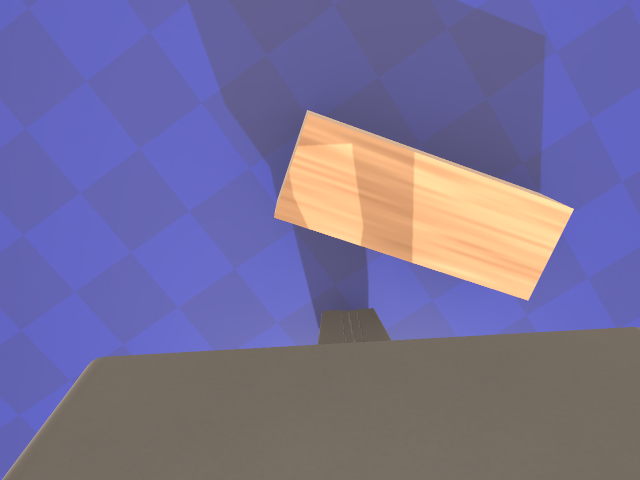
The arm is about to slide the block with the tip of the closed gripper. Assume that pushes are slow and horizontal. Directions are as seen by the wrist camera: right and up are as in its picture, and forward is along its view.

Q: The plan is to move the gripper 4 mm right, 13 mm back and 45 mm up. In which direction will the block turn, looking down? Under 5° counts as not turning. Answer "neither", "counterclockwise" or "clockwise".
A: clockwise

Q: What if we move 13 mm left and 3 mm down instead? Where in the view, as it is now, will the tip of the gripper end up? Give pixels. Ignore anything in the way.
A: (303, 344)

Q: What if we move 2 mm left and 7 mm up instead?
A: (343, 310)
